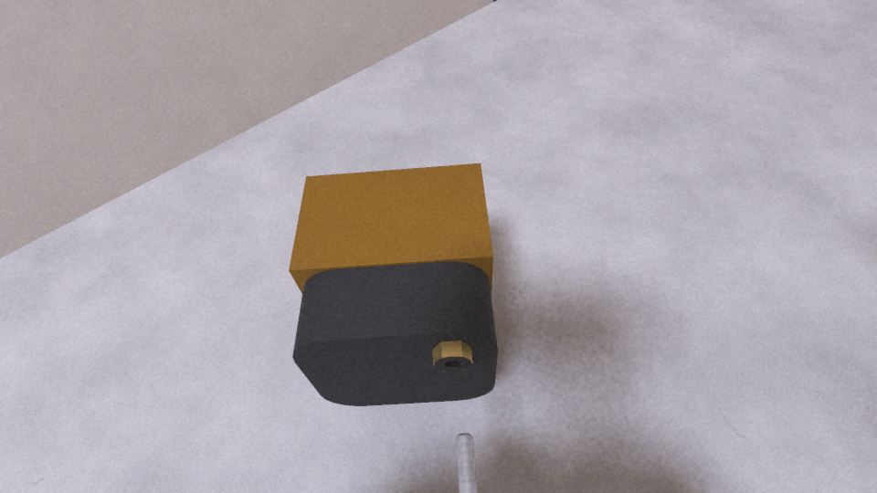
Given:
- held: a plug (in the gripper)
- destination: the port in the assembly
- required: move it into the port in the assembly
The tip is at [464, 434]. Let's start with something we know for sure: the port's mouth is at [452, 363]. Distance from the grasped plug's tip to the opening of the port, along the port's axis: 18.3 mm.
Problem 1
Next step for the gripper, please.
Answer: Shift the plug 1.7 mm to the left and 1.5 mm away from the viewer. Then slide it straight in.

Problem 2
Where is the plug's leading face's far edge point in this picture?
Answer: [464, 436]

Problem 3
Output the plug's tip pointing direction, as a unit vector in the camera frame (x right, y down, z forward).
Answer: [-0.03, -0.80, 0.60]

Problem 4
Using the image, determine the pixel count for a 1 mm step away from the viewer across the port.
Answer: 1.5

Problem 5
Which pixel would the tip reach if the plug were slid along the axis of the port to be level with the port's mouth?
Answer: [459, 361]
